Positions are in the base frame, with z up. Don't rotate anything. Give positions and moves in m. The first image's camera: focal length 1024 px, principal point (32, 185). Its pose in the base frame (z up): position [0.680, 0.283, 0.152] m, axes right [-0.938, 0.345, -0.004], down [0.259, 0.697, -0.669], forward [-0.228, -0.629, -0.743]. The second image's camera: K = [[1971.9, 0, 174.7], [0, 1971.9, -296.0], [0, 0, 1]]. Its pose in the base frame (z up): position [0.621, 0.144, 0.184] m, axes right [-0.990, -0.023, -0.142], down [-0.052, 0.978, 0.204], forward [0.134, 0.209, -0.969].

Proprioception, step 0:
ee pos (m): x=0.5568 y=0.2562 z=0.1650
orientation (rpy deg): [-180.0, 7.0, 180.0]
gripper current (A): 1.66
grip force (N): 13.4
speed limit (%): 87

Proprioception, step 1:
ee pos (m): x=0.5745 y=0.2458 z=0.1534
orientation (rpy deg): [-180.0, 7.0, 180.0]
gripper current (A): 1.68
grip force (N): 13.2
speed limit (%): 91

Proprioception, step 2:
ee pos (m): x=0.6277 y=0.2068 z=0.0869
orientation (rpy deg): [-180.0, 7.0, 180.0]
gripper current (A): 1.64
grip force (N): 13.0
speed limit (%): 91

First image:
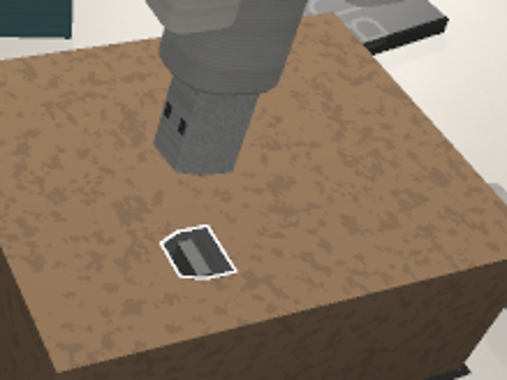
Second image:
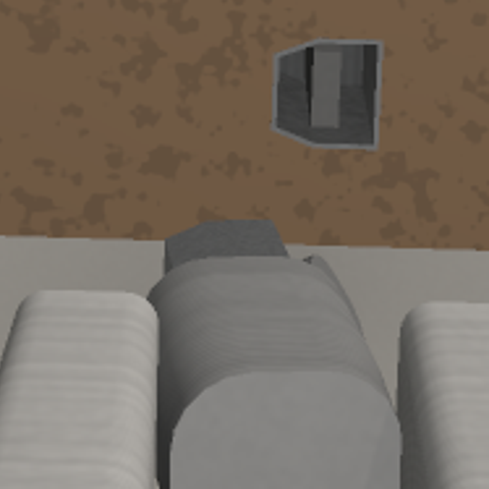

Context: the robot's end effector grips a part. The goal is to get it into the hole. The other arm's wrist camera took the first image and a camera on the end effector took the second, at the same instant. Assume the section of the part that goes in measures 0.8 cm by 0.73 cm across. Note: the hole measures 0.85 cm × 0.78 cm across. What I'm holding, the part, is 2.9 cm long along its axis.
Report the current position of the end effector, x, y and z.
x=0.6277 y=0.2068 z=0.0869
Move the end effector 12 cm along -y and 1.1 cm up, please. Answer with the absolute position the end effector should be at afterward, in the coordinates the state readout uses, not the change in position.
x=0.6277 y=0.0868 z=0.0979
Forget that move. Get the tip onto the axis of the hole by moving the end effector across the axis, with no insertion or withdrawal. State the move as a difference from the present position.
x=-0.0086 y=-0.0032 z=-0.0011
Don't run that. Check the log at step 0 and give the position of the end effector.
x=0.5568 y=0.2562 z=0.1650
